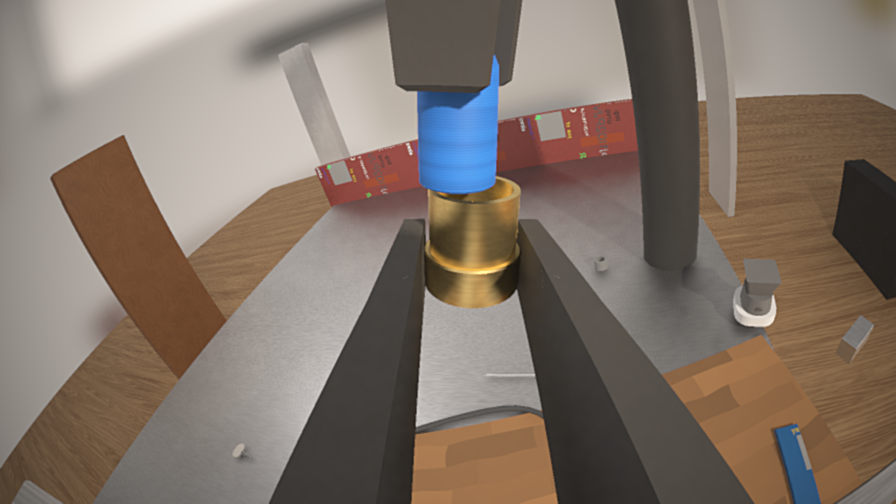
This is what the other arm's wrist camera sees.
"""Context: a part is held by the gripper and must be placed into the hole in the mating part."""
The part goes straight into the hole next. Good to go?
No. Shift the part 4.1 mm right and 3.3 mm to the far side. Then slide it straight in.

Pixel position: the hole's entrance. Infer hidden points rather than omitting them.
(474, 187)

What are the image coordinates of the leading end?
(457, 181)

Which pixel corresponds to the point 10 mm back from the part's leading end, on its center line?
(457, 139)

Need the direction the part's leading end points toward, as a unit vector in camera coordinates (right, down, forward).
[0.00, 0.88, 0.48]

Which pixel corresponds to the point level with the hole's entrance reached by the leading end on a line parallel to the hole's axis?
(457, 191)

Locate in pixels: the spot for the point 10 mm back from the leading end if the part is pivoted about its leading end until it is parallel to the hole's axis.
(457, 139)
